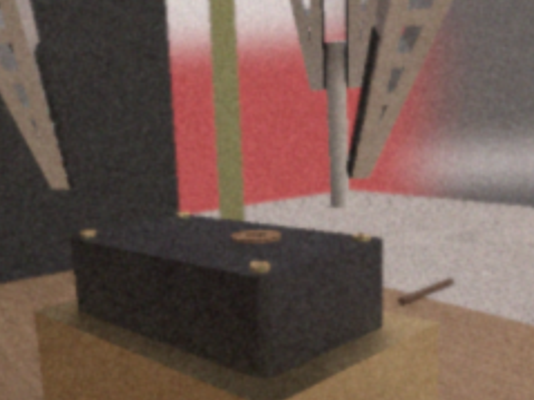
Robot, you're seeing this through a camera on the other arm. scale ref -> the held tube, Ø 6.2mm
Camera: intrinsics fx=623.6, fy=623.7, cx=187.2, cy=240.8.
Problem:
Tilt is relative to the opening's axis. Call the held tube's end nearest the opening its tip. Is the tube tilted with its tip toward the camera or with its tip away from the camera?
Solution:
It's tilted 7° with its tip away from the camera.
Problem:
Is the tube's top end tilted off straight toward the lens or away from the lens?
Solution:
Toward the lens, 7 degrees.
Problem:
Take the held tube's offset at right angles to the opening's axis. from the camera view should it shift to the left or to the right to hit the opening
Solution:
to the left
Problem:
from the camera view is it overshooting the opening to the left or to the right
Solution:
to the right
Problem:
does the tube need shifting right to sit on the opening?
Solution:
no
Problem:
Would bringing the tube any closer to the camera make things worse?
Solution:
No
